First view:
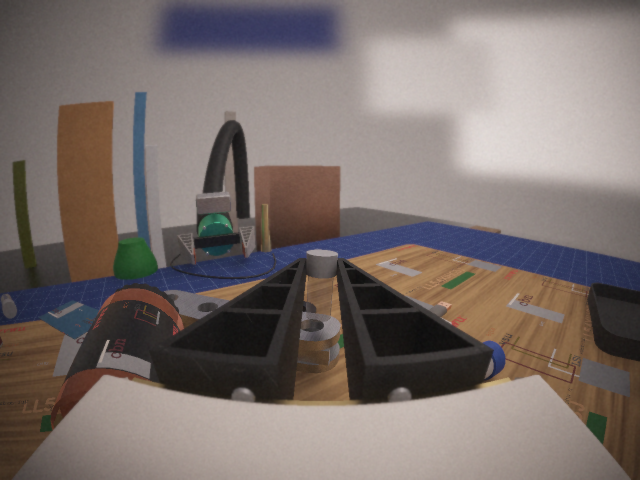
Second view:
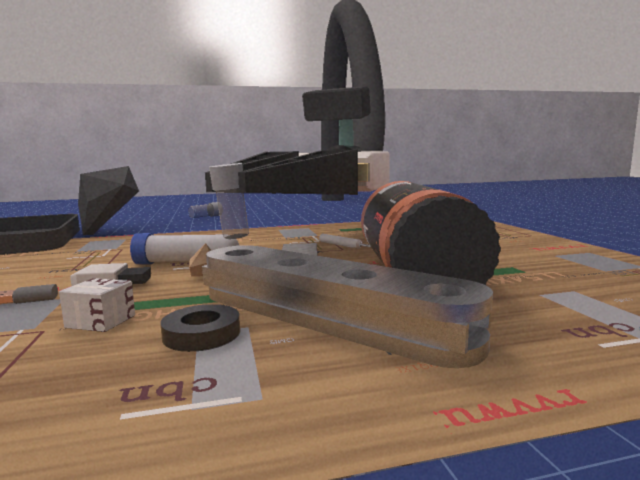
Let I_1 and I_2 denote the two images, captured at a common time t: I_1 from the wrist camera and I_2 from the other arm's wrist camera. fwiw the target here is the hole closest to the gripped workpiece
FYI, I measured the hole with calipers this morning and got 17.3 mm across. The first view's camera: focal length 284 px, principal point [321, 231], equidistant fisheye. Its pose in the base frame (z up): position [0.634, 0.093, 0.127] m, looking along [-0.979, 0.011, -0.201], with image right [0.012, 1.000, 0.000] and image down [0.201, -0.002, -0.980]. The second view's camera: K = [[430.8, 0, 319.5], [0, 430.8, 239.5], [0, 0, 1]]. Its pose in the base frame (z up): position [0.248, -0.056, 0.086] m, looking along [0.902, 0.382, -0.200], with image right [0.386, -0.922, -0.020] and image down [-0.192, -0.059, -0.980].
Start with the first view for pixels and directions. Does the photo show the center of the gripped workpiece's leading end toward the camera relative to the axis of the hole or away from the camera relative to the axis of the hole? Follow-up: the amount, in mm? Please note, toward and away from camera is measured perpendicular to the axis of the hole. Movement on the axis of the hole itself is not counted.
toward, 5 mm
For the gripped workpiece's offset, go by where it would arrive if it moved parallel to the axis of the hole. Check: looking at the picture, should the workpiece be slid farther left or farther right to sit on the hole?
Farther left
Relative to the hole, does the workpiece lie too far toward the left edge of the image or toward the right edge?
It lies too far toward the right edge.
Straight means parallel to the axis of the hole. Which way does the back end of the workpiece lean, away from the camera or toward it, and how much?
Away from the camera, 3.8 degrees.
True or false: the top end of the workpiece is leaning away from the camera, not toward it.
True
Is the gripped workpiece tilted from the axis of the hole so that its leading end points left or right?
left
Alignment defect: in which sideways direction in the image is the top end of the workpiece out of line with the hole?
Right
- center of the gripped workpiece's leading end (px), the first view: [318, 317]
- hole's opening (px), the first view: [311, 325]
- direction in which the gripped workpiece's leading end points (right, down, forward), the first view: [-0.06, 0.99, 0.13]
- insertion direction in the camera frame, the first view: [0.00, 0.98, 0.20]
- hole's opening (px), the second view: [239, 252]
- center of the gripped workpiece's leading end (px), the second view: [236, 236]
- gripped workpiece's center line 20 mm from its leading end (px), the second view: [231, 204]
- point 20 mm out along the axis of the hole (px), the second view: [237, 220]
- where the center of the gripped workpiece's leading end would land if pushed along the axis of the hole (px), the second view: [237, 250]
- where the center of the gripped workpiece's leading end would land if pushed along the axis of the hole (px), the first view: [318, 329]
